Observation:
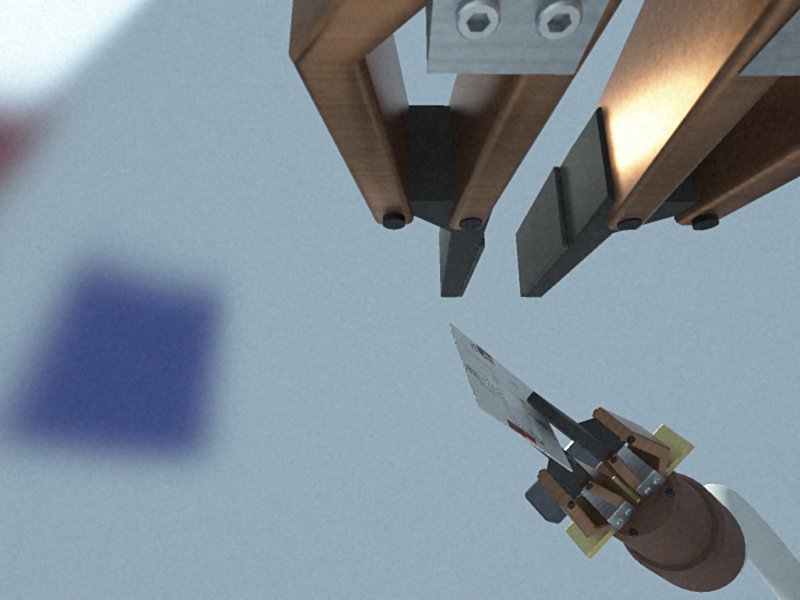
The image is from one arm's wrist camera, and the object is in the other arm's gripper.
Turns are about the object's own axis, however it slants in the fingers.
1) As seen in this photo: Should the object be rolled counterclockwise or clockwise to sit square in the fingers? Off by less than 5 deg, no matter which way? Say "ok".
counterclockwise
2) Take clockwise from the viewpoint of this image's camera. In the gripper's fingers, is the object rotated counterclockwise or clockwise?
clockwise
